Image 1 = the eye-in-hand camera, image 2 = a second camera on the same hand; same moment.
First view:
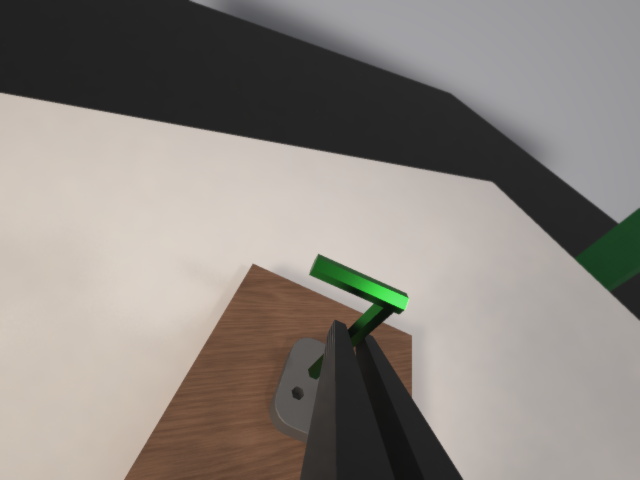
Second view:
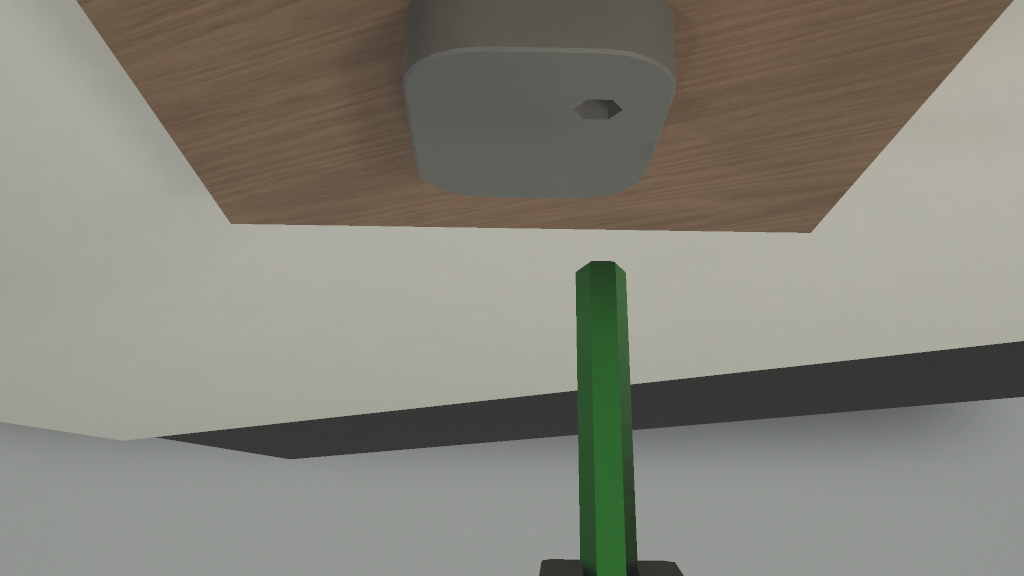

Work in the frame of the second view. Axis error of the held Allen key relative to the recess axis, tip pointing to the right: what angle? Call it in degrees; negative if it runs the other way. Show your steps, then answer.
Tip at [600, 269]
30 mm back along its center line: [606, 491]
If it were straight, that would be at [604, 498]
The difference has a component of 2.5 px to the right
At about 8.18 px/mm, that's 2.5 / 8.18 = 0.3 mm
Its rear end leans asin(0.3 / 30) = 1° that way, so its tip points to the left
Answer: -1
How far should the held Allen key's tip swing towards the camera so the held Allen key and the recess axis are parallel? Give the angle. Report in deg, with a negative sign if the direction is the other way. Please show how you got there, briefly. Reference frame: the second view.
If it were straight, the held Allen key would be seen about 72° from end-on
It's seen about 63° from end-on
Its rear end leans 72 - 63 = 9° nearer to the camera, so its tip points further from the camera
Answer: 9
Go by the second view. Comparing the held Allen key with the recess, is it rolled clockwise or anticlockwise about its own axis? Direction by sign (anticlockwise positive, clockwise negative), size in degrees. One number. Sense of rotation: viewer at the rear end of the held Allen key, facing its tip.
1
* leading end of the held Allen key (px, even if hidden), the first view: [314, 372]
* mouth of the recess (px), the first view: [297, 393]
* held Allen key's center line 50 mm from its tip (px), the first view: [360, 329]
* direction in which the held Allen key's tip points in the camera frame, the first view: [-0.33, 0.59, 0.74]
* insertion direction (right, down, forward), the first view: [-0.36, 0.70, 0.62]
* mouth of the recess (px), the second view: [597, 109]
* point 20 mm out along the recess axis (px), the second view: [600, 244]
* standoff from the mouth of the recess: 23.6 mm
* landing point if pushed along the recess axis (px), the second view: [598, 109]
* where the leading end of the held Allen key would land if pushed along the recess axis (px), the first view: [297, 393]
